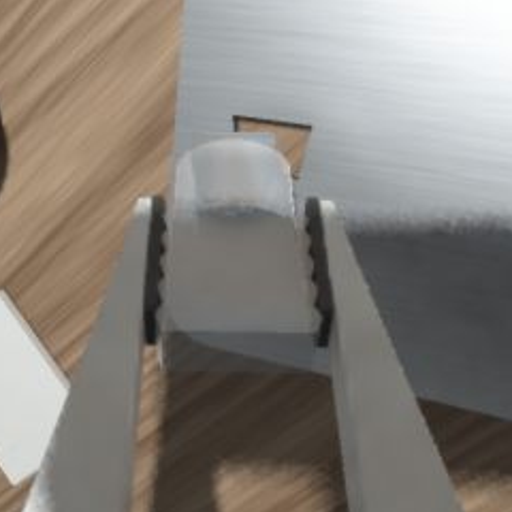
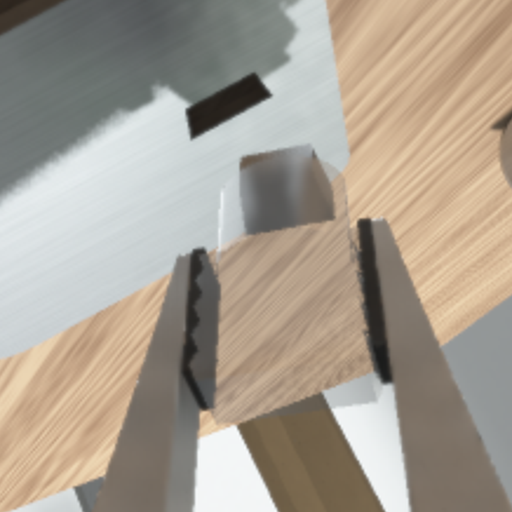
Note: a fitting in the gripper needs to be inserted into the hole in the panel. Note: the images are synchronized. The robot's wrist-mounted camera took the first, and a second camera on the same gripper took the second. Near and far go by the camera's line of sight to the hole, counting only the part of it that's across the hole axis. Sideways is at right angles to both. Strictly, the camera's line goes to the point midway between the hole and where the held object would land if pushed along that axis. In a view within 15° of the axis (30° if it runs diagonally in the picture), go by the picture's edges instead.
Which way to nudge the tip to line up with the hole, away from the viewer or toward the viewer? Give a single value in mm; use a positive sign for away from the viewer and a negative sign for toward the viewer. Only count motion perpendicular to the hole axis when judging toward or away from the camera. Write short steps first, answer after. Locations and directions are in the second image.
The second image: tip at x=282, y=171, hole at x=226, y=104
The first image: tip at x=232, y=151, hole at x=269, y=147
Let g be the gap along the axis, d the offset away from the second image's camera, and s the offset to the right in the second image
s ≈ 2.6 mm
In the second image it looks 13.8 mm out along the axis: 0.89 g + 0.46 d = 13.8
In the first image it looks -2.5 mm across the axis (down is positive): -0.85 d - 0.53 s = -2.5
Solving: g = 14.8 mm, d = 1.3 mm
Answer: -1.3
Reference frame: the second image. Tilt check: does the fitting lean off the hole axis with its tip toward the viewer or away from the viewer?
away
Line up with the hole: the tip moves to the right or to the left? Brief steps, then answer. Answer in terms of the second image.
Tip at x=282, y=171, hole at x=226, y=104
Gap along the axis ≈ 14.9 mm
Pushed straight in, it lands at x=241, y=100
Its miss has a component of 15.6 px to the right
Scale that way ≈ 5.95 px/mm
Offset = 15.6 / 5.95 = 2.6 mm
Answer: left
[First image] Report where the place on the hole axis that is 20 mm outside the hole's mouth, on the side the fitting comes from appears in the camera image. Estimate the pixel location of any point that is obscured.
x=237, y=165
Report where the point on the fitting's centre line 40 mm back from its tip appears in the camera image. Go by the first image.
x=237, y=333
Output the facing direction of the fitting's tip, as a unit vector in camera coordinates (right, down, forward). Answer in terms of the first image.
[0.02, -0.65, 0.76]
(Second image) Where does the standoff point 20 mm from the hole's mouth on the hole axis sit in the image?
x=281, y=202
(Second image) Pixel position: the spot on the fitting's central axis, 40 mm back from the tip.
x=287, y=370
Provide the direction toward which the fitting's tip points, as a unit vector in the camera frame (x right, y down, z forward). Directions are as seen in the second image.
[0.02, -0.65, 0.76]
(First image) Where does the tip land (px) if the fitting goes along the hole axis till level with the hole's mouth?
x=256, y=140
